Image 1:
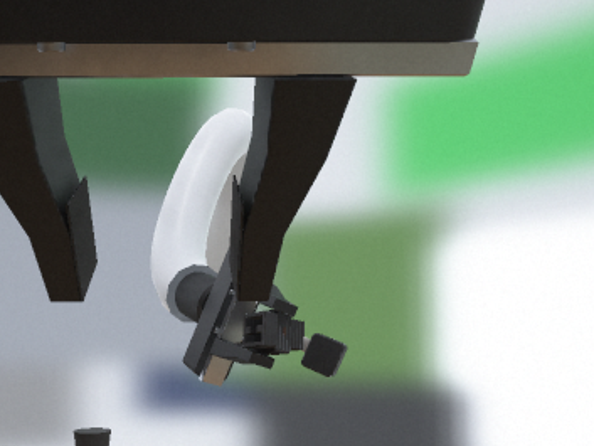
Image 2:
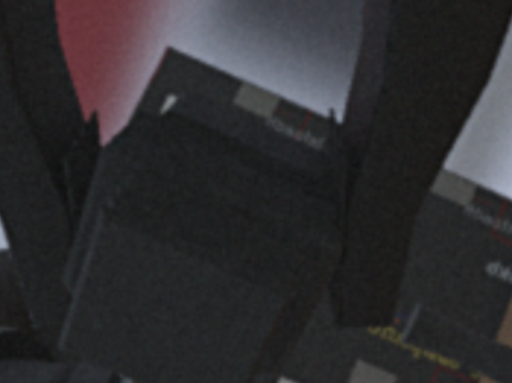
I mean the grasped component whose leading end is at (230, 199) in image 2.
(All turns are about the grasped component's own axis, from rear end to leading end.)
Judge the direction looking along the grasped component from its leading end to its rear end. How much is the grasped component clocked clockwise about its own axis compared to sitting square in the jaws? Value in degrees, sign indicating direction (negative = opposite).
-23.0
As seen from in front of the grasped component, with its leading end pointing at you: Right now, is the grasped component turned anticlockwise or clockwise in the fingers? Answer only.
anticlockwise
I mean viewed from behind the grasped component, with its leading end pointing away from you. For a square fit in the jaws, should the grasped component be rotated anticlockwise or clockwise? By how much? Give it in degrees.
23.0 deg anticlockwise
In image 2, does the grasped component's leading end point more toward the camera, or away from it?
away
